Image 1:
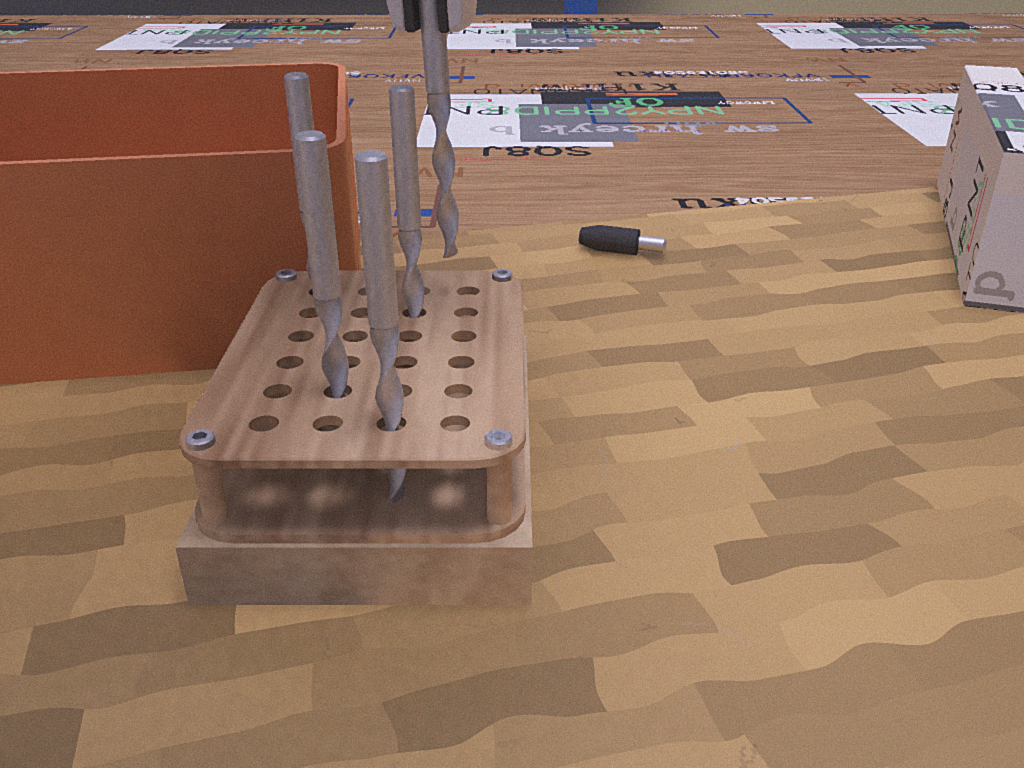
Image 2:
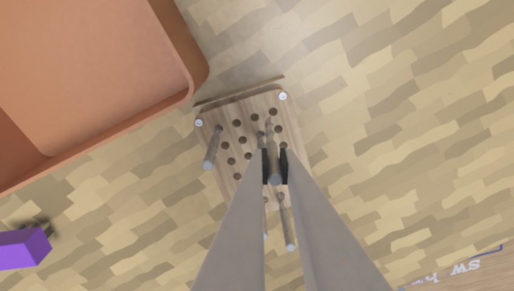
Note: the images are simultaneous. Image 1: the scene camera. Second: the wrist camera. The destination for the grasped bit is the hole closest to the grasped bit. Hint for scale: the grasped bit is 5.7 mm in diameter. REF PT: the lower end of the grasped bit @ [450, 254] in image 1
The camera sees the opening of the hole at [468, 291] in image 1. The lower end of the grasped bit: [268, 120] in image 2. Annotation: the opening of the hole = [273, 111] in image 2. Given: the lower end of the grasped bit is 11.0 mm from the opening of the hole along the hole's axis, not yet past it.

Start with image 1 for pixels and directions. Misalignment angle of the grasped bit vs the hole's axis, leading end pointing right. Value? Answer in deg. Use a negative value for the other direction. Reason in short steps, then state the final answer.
Leading end at [450, 254]
50 mm back along its center line: [435, 52]
If it were straight, that would be at [443, 51]
The difference has a component of 8.3 px left
At about 4.35 px/mm, that's 8.3 / 4.35 = 1.9 mm
Its rear end leans asin(1.9 / 50) = 2° that way, so its leading end points right
So: +2
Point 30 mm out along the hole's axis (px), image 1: [465, 180]
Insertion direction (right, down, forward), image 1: [0.00, 0.87, 0.50]
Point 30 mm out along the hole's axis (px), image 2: [277, 126]
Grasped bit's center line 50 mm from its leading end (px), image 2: [272, 154]
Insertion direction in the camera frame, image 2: [-0.03, -0.38, 0.93]
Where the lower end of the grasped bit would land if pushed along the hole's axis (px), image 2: [267, 115]
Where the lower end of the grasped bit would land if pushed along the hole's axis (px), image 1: [452, 293]
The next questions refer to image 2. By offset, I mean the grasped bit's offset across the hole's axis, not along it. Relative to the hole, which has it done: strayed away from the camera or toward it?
away
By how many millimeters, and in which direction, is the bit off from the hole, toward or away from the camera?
1.5 mm away from the camera
